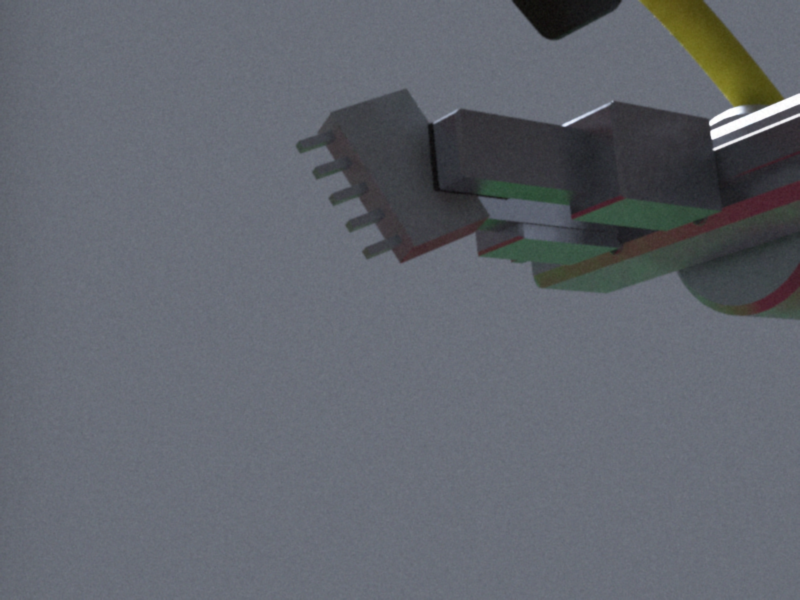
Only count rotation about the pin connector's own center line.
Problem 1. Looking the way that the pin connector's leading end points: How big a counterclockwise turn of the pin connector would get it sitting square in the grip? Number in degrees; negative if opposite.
+16
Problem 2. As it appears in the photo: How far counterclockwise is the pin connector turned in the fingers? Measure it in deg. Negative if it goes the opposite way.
+16
